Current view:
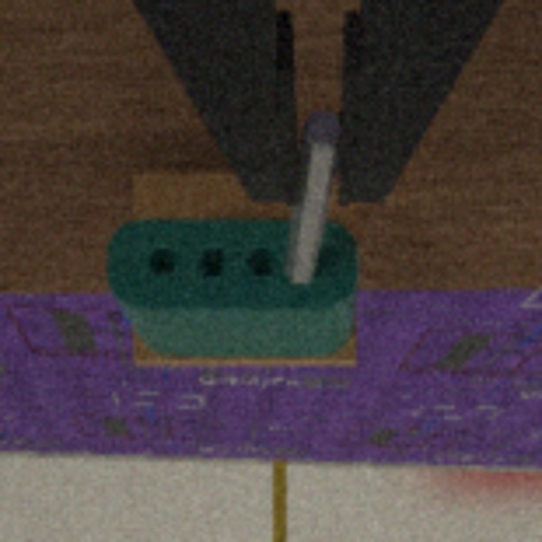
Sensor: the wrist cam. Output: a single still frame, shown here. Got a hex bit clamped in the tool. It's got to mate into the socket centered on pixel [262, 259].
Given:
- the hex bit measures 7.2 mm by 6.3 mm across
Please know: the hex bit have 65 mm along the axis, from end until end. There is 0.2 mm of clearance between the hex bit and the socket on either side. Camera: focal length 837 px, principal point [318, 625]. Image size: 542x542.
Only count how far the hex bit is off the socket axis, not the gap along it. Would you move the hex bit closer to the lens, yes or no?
No
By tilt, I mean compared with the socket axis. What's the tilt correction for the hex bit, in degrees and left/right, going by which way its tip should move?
5° right
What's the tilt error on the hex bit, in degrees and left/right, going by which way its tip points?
5° left
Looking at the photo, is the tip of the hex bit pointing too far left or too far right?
It's pointing too far left.
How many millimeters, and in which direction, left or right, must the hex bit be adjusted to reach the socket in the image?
9 mm, left
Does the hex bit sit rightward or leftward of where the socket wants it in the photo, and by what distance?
Rightward, 9 mm
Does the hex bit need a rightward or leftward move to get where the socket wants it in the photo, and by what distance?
Leftward, 9 mm
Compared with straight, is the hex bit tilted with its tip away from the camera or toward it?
It's tilted with its tip away from the camera.
